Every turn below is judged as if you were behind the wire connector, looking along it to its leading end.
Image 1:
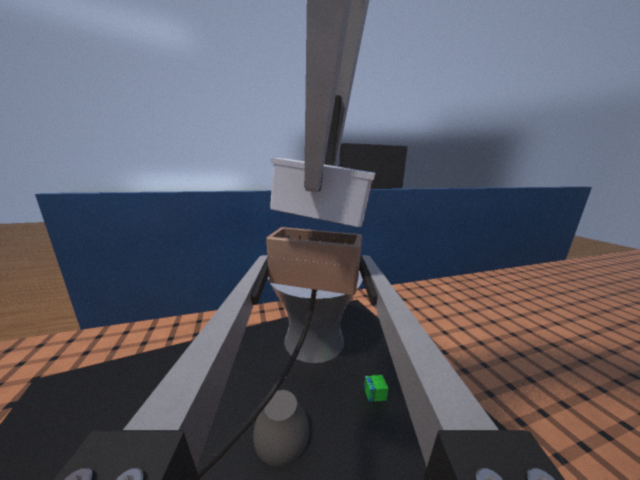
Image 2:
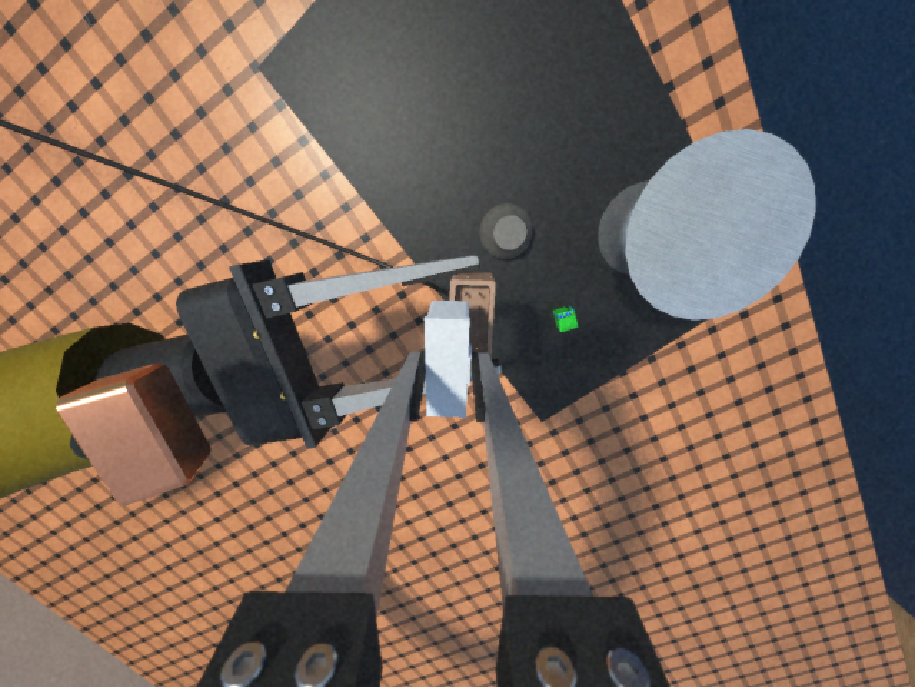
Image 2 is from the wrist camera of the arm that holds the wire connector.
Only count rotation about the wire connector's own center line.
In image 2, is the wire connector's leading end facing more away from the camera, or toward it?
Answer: Away
